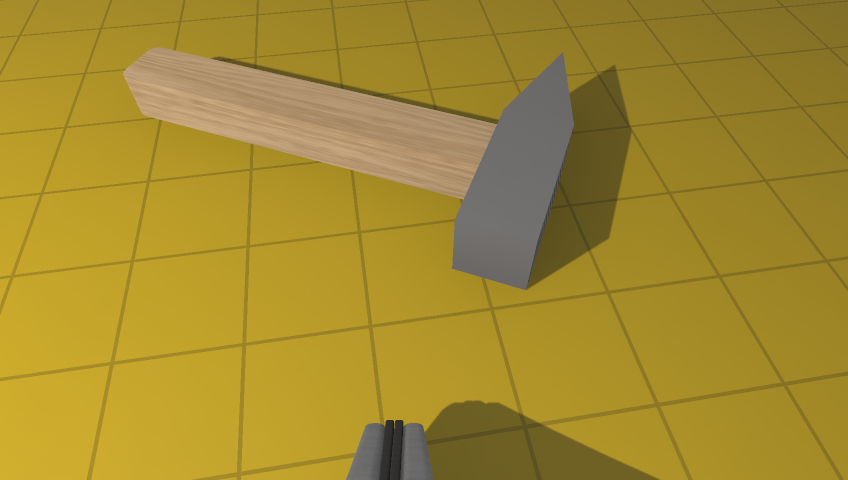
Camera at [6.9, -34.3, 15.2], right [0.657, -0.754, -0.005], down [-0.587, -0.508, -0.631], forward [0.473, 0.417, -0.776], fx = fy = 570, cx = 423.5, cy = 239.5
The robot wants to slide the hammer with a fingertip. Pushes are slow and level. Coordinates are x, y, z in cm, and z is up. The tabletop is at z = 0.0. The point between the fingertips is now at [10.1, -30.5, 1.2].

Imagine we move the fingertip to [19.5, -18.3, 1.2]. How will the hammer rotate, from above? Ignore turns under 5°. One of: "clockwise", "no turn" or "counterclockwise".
clockwise
